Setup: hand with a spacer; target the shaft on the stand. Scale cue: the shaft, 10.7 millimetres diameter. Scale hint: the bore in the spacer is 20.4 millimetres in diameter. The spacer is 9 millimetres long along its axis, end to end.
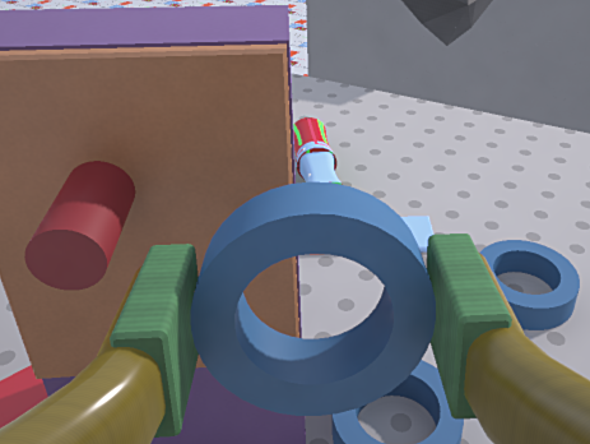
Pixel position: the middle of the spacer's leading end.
[313, 280]
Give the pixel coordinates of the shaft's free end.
[66, 260]
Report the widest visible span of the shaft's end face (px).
84
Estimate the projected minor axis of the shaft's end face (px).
60
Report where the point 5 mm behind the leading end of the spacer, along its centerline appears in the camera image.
[314, 302]
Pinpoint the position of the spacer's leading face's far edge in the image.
[288, 366]
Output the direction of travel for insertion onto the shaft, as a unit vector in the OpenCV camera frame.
[-0.09, -0.48, 0.87]
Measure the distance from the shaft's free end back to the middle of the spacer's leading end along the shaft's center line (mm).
2.2
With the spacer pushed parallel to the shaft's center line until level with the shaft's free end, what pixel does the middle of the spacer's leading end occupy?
[313, 270]
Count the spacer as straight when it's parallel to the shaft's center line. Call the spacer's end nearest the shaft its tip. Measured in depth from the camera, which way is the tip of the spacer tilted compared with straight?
Away from the camera
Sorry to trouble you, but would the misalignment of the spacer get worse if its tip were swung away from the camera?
Yes
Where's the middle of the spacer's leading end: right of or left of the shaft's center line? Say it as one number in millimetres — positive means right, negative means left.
33.7
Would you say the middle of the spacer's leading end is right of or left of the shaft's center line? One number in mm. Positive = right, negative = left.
33.7
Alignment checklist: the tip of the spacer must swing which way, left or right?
left
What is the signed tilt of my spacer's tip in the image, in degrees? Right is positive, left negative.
3°
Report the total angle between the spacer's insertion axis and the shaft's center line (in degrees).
8
